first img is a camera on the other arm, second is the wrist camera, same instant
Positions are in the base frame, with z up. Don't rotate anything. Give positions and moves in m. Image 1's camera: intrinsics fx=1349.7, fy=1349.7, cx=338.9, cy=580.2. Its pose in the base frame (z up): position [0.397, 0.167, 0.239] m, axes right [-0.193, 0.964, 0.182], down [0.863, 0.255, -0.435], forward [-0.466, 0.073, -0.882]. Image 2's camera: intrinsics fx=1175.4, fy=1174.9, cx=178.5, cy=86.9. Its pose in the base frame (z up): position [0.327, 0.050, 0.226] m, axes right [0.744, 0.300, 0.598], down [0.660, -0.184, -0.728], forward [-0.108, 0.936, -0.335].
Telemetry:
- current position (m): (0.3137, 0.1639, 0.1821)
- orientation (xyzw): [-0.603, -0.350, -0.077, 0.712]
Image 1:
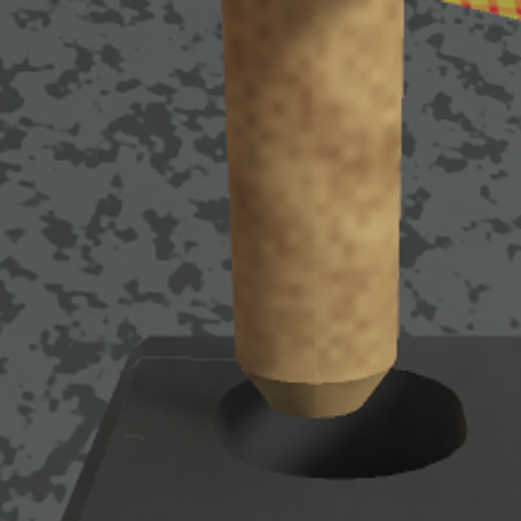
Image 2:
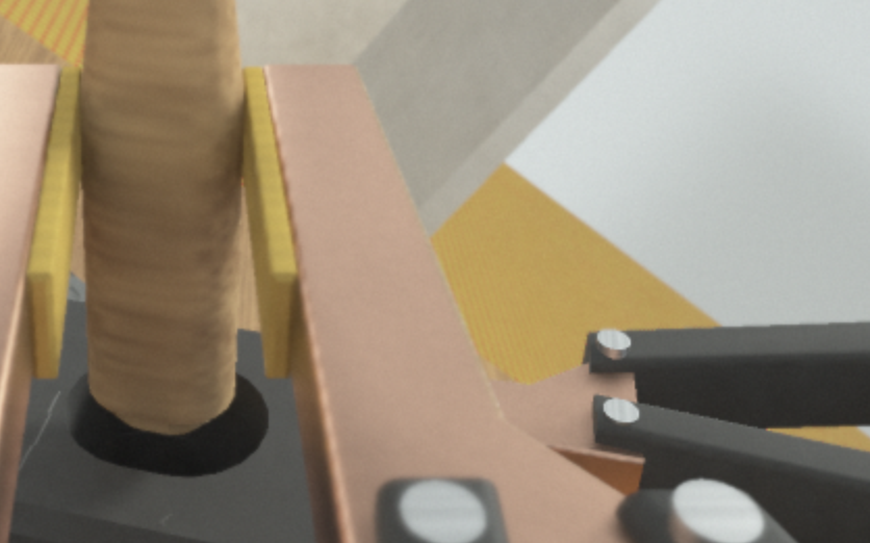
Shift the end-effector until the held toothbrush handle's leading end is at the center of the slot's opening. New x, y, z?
(0.3144, 0.1662, 0.1810)
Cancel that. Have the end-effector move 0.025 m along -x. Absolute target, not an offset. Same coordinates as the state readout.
(0.2887, 0.1639, 0.1821)
